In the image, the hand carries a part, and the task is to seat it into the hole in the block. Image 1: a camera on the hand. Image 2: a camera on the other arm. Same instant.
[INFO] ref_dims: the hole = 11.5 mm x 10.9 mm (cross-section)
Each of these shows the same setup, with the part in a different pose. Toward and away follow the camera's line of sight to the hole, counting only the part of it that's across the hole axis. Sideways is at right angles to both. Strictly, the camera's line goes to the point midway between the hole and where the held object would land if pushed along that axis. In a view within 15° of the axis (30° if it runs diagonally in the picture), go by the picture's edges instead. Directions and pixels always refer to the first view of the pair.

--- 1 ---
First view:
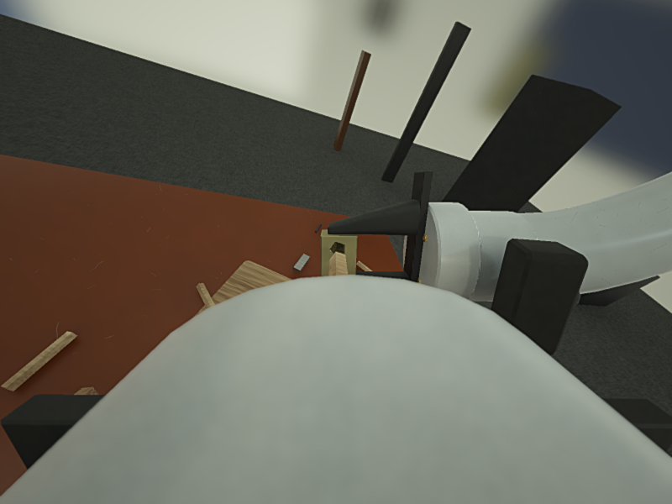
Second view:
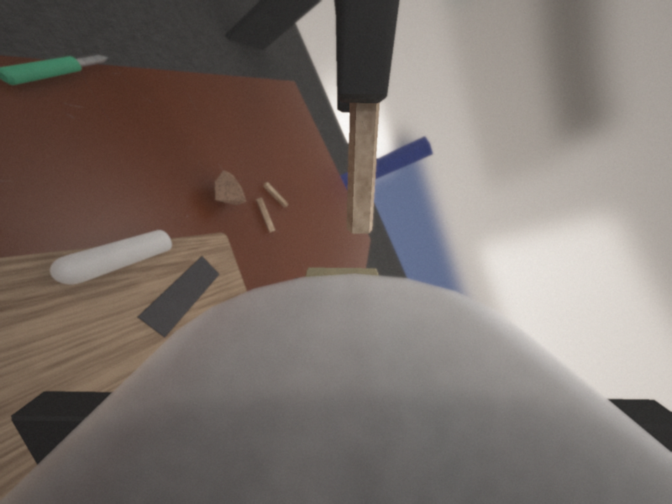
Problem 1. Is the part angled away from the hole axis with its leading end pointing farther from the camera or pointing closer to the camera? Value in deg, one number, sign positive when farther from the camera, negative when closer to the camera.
0
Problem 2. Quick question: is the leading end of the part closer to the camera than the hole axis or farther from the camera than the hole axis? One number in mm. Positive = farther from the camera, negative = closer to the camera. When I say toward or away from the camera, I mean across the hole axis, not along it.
0.0
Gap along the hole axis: 21.2 mm

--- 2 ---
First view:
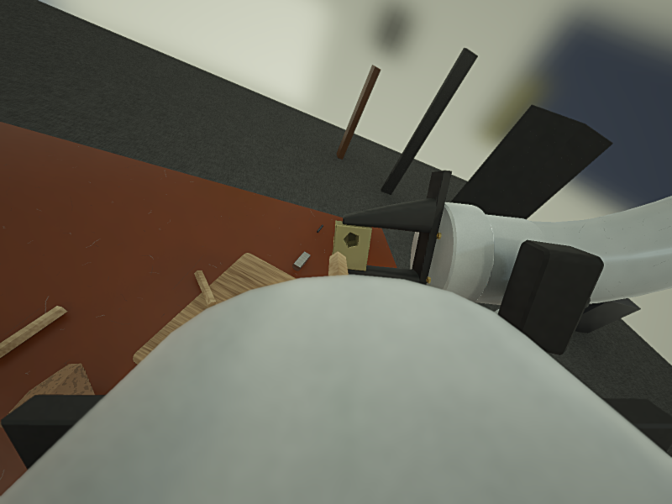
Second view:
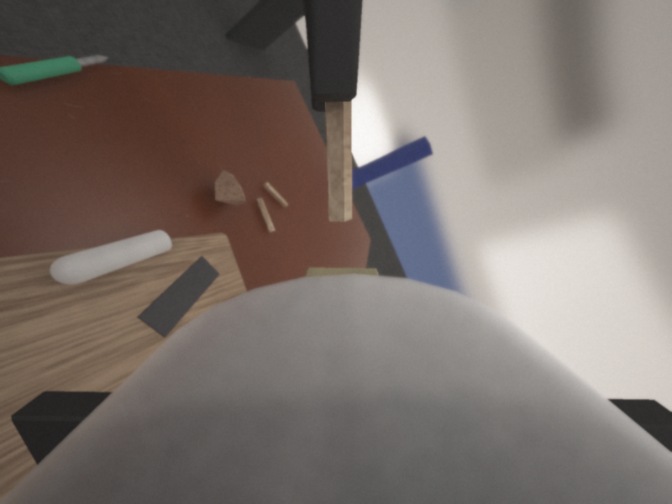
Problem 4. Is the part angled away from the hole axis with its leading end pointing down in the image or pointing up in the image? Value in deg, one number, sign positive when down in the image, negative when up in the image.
-2
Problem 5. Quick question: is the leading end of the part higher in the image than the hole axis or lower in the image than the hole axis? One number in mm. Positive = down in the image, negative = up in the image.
7.0
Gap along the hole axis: 23.7 mm

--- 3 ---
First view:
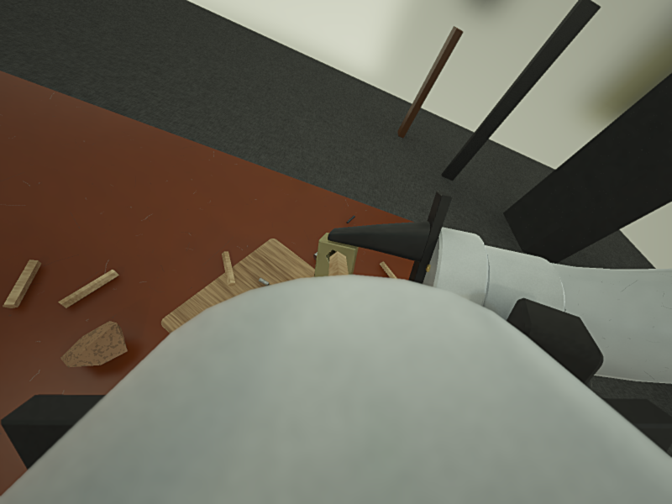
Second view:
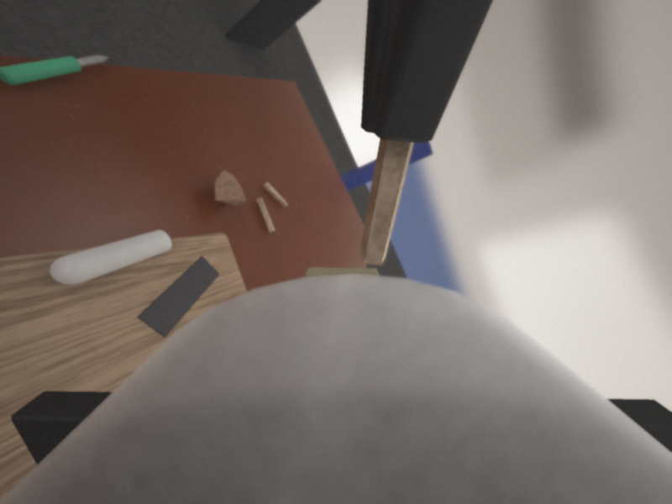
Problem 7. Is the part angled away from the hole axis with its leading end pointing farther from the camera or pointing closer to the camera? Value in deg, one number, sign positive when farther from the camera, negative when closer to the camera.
9
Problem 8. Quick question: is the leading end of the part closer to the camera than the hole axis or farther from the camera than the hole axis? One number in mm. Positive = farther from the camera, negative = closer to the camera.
-6.3
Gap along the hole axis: 11.5 mm

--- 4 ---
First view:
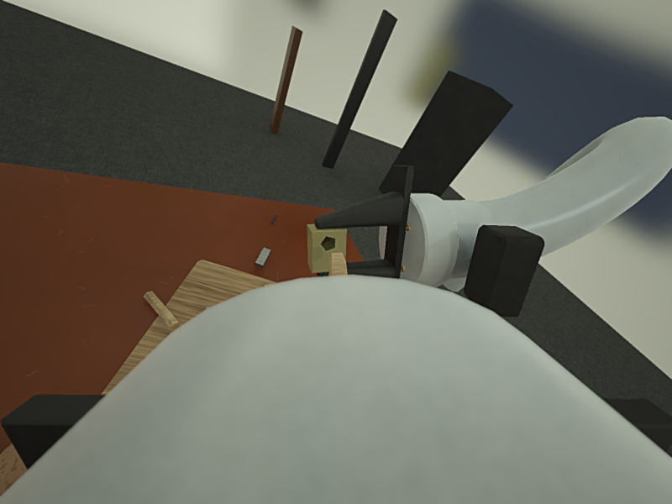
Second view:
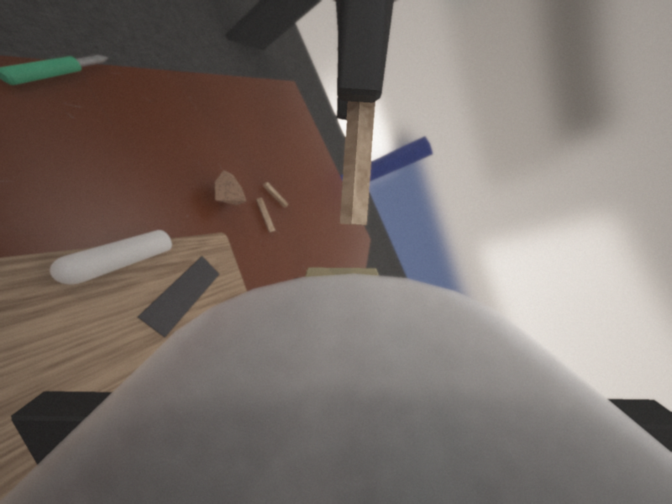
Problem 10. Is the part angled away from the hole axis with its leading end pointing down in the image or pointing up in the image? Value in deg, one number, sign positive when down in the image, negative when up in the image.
3
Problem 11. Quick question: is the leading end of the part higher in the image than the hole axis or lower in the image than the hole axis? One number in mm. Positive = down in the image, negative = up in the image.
2.5
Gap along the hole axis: 23.8 mm

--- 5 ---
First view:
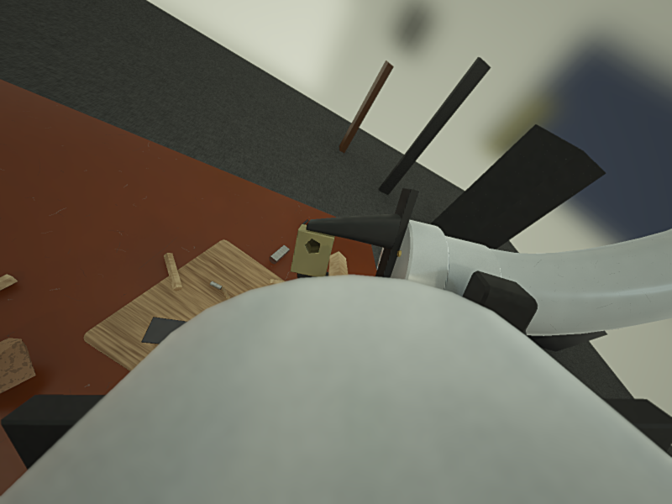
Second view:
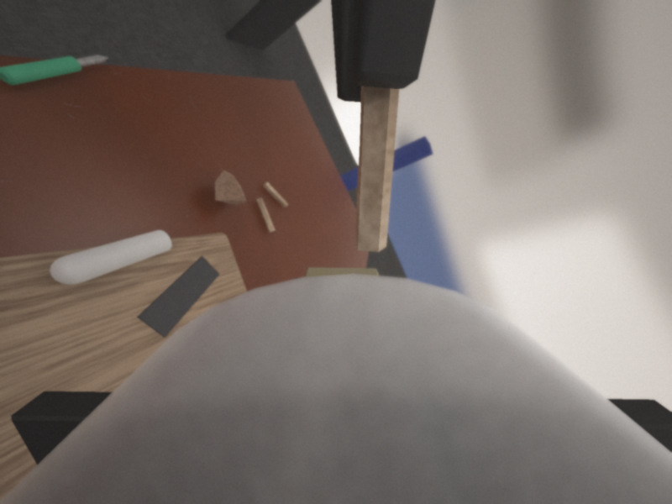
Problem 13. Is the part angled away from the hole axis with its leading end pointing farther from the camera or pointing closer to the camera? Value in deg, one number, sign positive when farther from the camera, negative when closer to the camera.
0
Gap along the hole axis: 20.2 mm
